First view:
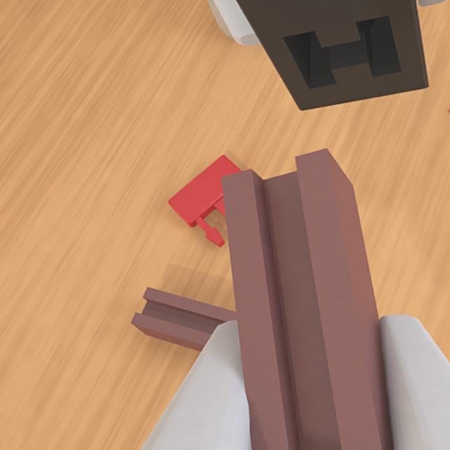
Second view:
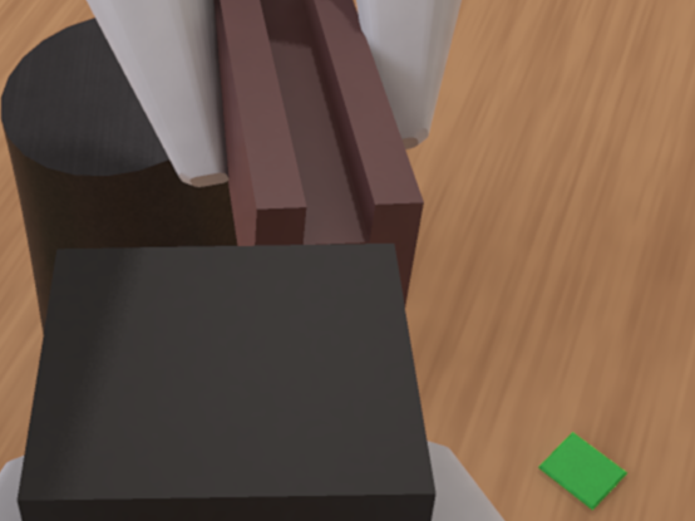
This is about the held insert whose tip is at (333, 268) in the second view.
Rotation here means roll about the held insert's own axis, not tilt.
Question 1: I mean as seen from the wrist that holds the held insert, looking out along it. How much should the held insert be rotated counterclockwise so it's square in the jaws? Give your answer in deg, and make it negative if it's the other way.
-16

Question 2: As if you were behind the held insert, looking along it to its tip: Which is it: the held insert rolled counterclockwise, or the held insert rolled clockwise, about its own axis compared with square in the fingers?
counterclockwise
